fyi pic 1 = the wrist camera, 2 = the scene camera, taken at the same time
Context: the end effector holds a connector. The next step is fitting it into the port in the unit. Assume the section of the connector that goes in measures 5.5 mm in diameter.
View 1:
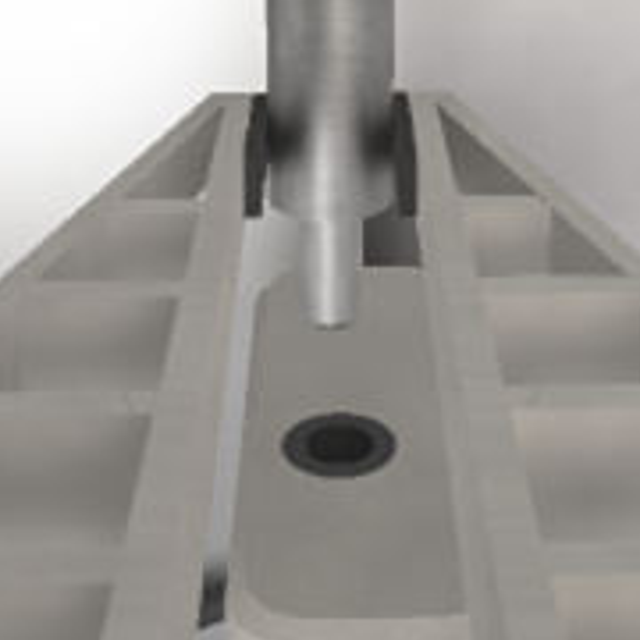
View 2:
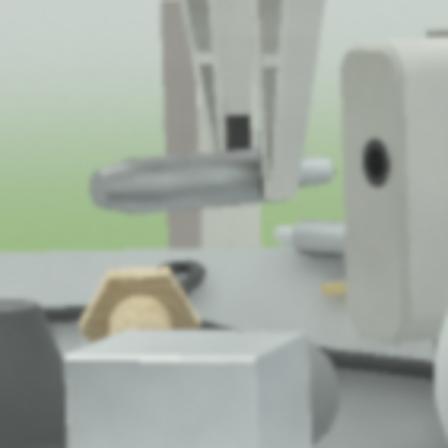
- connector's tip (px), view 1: (331, 318)
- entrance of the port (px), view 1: (339, 444)
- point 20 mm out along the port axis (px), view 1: (338, 225)
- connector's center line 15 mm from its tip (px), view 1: (330, 150)
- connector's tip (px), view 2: (329, 170)
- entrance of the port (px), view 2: (376, 162)
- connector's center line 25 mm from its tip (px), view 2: (218, 179)
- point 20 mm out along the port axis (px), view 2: (289, 170)
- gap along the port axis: 11.4 mm
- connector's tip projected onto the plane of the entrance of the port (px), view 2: (378, 166)
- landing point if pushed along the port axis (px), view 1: (332, 440)

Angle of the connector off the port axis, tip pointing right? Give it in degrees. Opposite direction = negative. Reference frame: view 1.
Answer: 0

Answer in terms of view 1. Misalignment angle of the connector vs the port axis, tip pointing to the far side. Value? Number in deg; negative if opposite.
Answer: 0

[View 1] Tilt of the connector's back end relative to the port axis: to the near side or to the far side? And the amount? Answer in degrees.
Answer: 0°

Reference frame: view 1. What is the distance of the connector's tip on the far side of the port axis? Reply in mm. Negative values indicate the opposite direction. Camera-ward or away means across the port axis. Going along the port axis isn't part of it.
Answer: +0.6
